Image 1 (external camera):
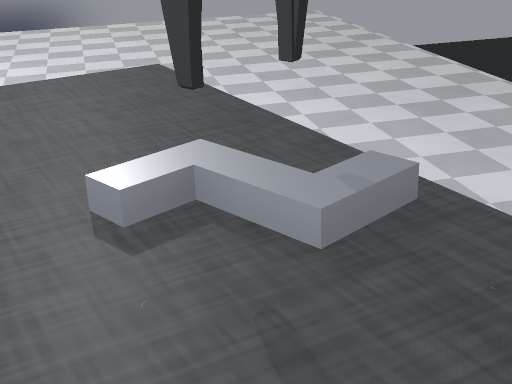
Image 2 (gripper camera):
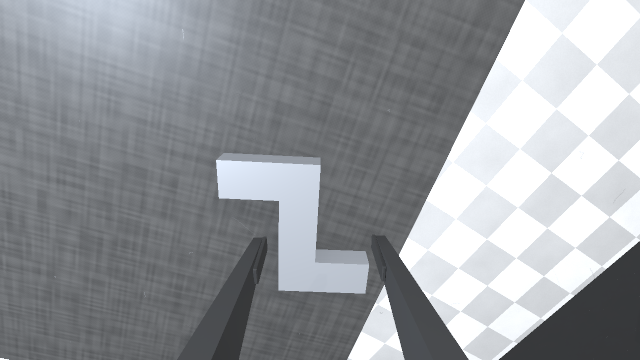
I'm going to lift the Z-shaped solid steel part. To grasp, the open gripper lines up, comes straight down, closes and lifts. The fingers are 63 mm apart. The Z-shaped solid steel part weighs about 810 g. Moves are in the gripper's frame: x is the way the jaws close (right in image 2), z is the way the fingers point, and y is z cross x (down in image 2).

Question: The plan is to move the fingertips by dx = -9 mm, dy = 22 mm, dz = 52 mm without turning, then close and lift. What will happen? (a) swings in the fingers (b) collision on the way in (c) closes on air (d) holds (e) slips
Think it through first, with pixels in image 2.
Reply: Open fingertips: [268, 230] and [347, 229]
Their height above the table: 7 mm
Way in: clear.
The fingers overlap it by 11 mm from their tips.
Width at the pads: 28 mm
Once gripped, the pads press on it head-on.
Weight: about 810 g
Center of mass: [298, 227], 4 mm horizontally from the middle of where it's gripped
The pads can hold that.
Answer: d

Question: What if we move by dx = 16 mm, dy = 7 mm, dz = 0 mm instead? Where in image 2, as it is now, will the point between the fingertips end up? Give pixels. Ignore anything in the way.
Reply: [345, 250]

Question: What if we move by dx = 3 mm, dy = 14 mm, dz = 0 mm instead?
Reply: [324, 261]

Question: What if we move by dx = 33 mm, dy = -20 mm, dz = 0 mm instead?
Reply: [375, 211]

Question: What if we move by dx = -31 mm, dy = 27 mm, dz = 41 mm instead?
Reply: [279, 243]
